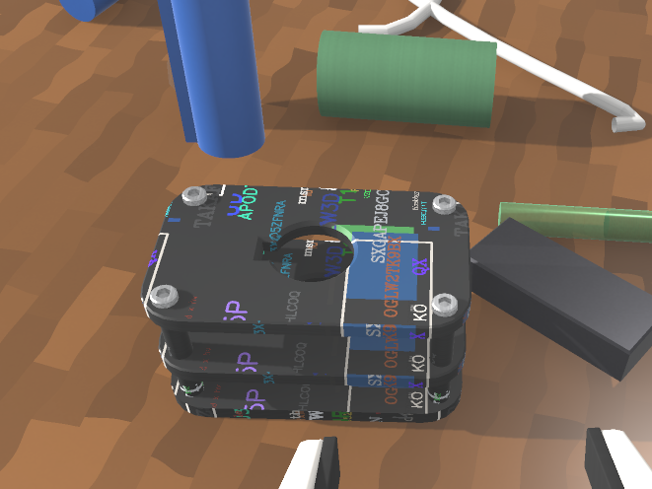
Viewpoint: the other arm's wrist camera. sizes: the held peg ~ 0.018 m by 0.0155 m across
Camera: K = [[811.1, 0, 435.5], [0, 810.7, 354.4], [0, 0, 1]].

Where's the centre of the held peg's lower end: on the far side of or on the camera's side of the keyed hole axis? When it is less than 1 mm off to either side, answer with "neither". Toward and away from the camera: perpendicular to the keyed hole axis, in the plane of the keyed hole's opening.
far side

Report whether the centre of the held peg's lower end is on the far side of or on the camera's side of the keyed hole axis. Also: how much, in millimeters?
40 mm to the far side

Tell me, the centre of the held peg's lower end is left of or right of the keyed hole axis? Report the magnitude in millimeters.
14 mm left

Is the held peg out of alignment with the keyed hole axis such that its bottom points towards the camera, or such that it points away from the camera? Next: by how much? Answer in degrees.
3 deg towards

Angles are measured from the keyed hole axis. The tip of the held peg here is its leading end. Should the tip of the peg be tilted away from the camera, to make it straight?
Yes

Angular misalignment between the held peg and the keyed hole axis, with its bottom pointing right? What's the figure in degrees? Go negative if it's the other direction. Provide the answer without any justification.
-1

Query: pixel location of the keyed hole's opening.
(312, 250)

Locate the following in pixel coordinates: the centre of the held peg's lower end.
(231, 139)

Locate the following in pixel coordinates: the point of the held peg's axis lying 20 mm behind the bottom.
(219, 59)

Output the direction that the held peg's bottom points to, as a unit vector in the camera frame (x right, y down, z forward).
[-0.05, 0.68, 0.74]

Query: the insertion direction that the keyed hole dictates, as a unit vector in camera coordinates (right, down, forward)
[-0.04, 0.64, 0.77]

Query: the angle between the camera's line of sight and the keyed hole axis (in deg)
47

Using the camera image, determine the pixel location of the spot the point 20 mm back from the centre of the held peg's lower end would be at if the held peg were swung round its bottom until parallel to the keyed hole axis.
(217, 61)

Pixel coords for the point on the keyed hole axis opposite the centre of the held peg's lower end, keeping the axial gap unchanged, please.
(312, 244)
